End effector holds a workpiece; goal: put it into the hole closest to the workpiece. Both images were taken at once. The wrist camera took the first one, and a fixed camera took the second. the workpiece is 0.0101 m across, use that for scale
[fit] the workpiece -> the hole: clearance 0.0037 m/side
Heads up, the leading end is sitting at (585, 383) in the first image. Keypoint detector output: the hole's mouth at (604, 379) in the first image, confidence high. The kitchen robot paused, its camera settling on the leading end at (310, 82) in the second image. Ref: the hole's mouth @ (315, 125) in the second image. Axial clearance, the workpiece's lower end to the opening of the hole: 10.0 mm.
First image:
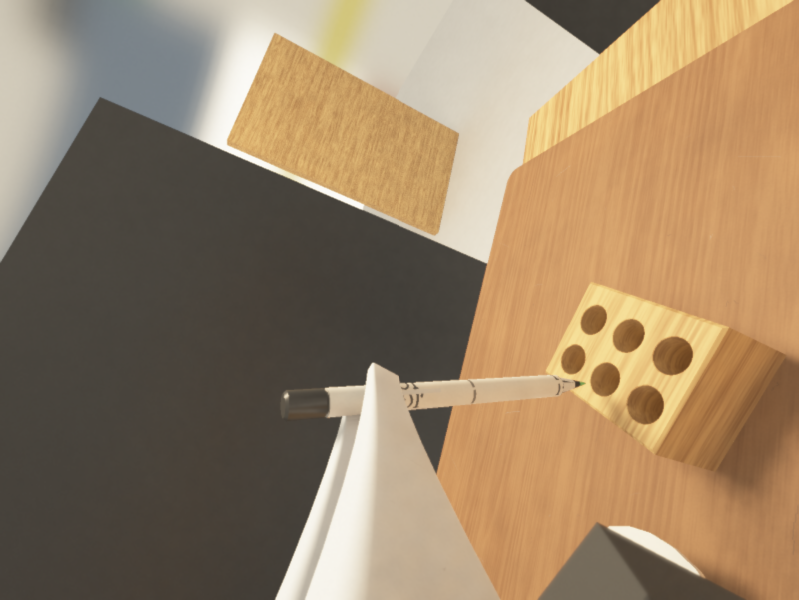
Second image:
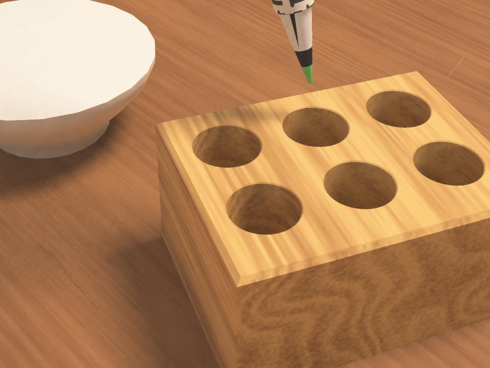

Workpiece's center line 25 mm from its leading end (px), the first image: (549, 386)
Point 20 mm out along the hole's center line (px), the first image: (575, 368)
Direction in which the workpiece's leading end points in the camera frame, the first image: [0.89, 0.05, 0.45]
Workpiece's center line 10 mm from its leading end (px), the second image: (302, 47)
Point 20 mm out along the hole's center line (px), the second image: (322, 59)
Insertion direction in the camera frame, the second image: [-0.03, 0.76, 0.65]
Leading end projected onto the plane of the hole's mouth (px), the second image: (307, 114)
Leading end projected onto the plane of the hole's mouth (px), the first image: (599, 388)
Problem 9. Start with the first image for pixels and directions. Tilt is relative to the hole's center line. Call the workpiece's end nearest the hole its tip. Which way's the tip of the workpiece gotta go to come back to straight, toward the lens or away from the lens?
Toward
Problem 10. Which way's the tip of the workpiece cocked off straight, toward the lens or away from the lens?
Away
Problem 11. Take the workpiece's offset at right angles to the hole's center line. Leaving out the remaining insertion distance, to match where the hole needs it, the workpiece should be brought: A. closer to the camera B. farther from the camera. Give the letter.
A
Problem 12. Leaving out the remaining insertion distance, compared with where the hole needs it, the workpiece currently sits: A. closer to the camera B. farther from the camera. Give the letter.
B
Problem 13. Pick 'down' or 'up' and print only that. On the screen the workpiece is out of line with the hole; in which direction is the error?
down
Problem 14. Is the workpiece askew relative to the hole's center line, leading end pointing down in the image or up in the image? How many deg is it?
Up, 15°
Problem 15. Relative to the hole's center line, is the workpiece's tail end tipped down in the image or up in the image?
Down
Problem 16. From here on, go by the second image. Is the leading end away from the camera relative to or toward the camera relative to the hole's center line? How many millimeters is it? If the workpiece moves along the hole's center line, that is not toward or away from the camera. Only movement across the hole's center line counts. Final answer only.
Away, 5 mm
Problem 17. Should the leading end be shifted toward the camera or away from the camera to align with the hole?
Toward
